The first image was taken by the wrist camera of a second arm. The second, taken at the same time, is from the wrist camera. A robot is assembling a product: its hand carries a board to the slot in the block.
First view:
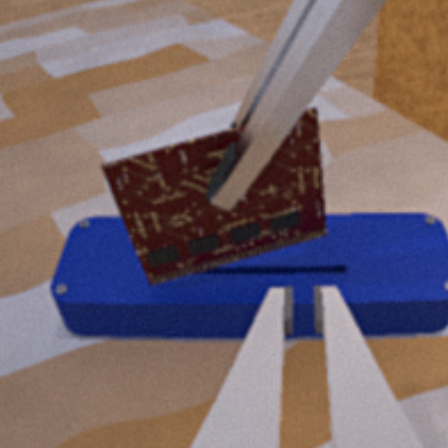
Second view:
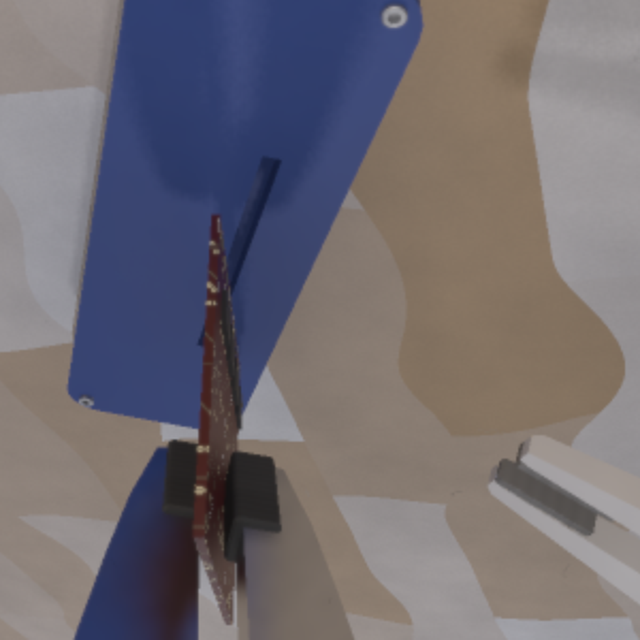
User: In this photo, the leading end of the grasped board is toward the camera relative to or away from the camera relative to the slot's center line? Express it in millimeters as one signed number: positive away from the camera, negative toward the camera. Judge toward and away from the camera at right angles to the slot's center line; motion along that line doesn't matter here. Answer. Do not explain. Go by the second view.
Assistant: 4.9
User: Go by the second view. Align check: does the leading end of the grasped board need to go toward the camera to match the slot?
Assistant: yes
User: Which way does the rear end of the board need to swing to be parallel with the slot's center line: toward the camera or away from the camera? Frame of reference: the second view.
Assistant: toward
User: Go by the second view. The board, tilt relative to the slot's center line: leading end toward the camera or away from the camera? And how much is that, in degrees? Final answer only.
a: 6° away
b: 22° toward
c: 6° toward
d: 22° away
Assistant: c
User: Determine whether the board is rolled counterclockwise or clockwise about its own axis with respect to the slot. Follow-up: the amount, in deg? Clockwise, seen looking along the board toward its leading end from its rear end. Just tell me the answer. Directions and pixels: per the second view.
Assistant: counterclockwise, 15°
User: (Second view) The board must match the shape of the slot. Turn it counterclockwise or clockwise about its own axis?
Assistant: clockwise
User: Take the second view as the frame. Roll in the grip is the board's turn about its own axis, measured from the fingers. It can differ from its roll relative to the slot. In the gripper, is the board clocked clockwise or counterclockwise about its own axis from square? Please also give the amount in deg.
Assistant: counterclockwise, 14°
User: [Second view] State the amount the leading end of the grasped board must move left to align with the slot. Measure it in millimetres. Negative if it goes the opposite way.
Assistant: -0.5
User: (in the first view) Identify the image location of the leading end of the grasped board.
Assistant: (238, 259)
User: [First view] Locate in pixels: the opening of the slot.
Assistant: (253, 270)
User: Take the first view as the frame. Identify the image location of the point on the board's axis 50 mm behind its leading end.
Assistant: (211, 144)
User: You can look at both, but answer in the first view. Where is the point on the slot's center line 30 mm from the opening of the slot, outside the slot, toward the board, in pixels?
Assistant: (250, 204)
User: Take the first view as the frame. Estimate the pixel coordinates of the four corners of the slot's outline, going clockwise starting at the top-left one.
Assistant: (162, 267), (346, 265), (347, 272), (160, 274)
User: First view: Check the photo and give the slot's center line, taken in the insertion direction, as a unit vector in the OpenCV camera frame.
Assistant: [0.01, 0.75, 0.66]
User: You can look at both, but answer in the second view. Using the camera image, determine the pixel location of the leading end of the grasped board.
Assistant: (227, 300)
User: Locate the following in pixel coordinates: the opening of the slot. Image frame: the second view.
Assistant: (233, 264)
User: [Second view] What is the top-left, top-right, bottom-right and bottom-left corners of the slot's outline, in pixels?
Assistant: (262, 155), (282, 160), (212, 348), (196, 345)
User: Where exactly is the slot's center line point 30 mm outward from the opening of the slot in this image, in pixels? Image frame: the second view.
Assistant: (221, 397)
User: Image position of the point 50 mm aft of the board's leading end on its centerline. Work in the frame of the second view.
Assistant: (217, 567)
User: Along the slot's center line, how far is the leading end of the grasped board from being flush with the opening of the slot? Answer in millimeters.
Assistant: 5.7 mm
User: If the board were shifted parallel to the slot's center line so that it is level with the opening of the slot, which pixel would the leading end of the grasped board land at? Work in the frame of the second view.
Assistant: (230, 278)
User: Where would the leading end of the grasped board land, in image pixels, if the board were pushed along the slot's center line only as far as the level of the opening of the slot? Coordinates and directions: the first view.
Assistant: (239, 270)
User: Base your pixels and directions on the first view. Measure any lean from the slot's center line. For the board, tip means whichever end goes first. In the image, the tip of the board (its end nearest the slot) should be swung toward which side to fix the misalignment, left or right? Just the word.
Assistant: left
